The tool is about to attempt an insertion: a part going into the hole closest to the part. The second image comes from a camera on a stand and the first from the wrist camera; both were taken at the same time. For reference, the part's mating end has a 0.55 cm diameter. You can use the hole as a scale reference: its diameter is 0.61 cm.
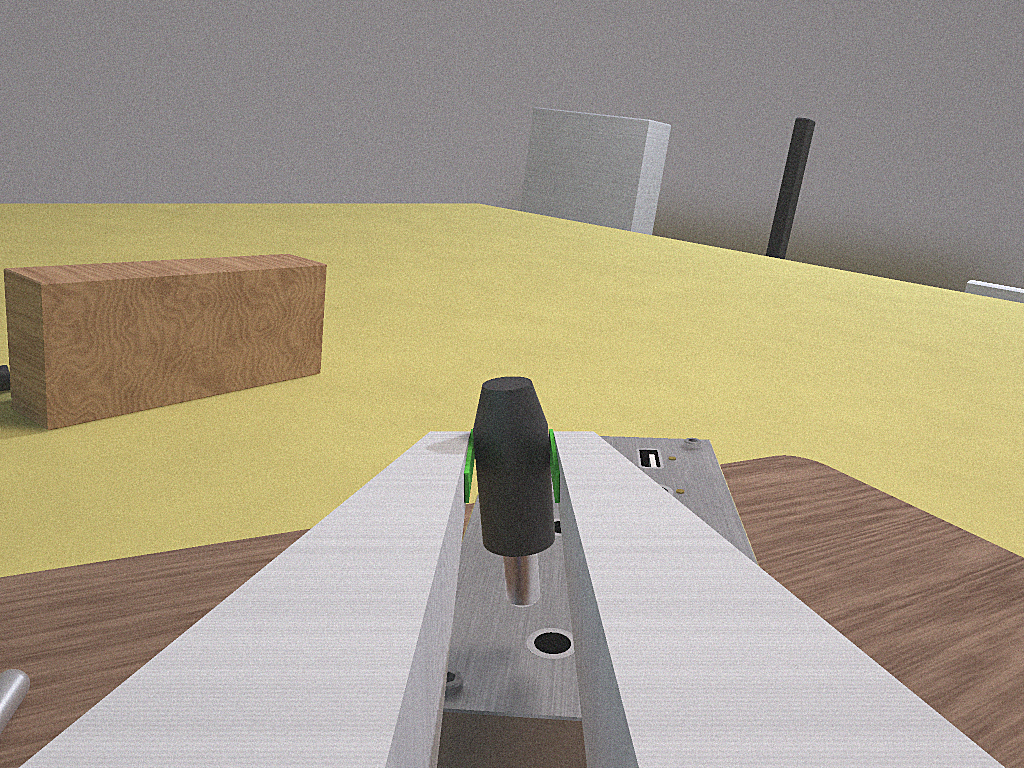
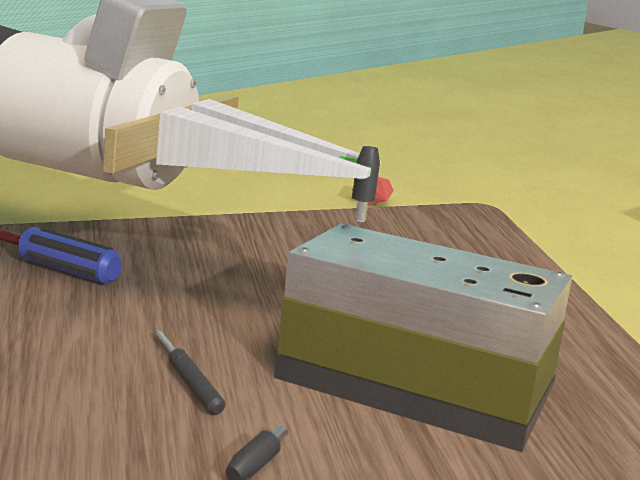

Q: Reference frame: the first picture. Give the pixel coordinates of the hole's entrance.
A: [552, 643]

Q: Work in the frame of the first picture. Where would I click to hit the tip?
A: [523, 600]

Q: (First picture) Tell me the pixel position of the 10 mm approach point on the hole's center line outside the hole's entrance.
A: [553, 589]

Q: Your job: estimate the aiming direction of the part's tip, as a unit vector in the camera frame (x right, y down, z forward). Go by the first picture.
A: [0.07, 0.96, 0.28]

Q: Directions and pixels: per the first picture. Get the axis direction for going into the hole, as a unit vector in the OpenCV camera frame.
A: [0.00, 0.96, 0.28]

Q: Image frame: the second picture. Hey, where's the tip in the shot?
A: [360, 220]

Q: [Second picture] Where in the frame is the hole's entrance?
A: [356, 240]

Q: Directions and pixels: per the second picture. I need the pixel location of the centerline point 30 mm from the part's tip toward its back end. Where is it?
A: [368, 160]

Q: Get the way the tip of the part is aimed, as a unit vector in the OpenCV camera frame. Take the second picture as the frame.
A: [-0.12, 0.96, 0.24]

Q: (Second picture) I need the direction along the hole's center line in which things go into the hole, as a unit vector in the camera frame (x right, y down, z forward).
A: [-0.10, 0.95, 0.30]

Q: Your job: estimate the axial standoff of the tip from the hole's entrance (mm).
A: 8 mm

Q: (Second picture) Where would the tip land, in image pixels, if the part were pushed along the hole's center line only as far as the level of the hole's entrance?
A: [358, 237]

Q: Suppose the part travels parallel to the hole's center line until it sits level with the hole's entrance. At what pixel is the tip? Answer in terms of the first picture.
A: [523, 645]

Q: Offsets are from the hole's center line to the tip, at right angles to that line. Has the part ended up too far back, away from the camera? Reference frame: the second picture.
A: Yes

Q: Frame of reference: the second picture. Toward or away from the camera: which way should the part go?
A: Toward the camera

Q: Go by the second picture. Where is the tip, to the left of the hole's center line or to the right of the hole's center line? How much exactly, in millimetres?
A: right, 1 mm

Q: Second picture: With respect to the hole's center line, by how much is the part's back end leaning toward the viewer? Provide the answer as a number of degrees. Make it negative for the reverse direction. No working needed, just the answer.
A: -4

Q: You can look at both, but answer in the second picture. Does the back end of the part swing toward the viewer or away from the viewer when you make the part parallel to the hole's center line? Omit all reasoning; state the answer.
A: toward
